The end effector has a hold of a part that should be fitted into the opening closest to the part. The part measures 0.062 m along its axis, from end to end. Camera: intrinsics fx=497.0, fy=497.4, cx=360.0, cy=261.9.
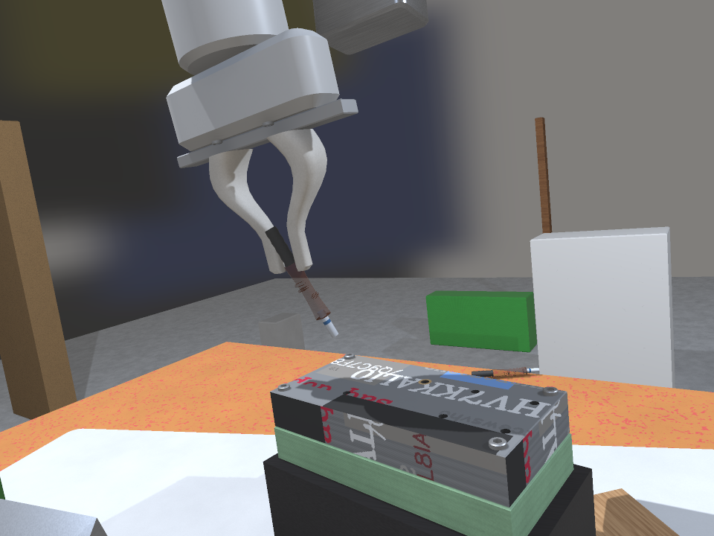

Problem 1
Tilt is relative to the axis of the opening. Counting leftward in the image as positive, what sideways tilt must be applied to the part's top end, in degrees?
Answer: -23.3°
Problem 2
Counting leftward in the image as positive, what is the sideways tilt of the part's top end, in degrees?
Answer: 23.3°
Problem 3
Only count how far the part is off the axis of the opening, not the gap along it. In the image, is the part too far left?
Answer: Yes
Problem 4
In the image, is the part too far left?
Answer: Yes
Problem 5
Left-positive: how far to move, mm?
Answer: -2.0 mm
